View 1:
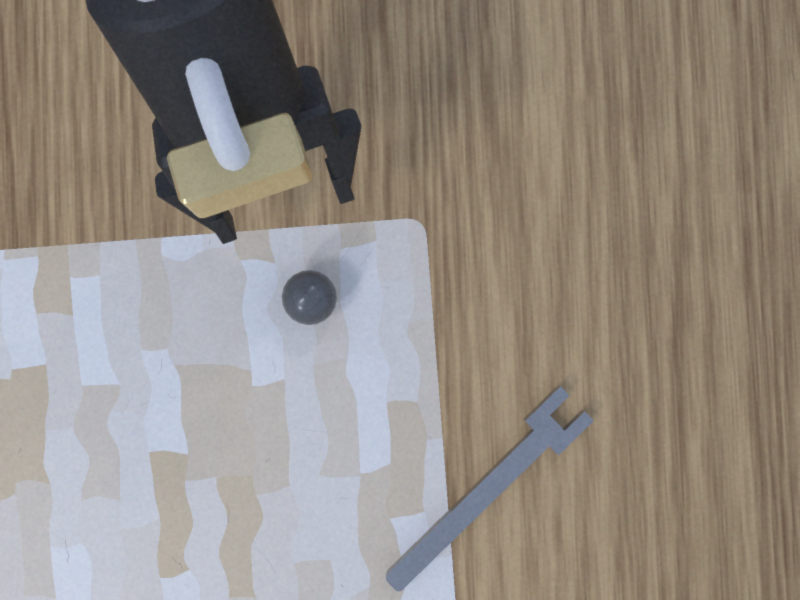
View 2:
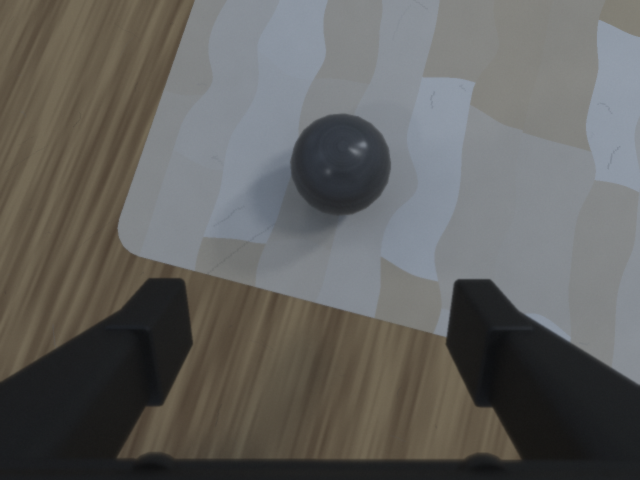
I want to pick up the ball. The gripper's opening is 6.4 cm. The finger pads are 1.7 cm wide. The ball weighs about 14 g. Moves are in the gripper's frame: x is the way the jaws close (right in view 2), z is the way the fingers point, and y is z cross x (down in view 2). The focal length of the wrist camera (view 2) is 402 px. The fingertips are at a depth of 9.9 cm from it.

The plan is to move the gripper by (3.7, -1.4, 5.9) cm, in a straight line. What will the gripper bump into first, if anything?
The ball

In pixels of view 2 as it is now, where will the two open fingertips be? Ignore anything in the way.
(332, 197) and (504, 198)
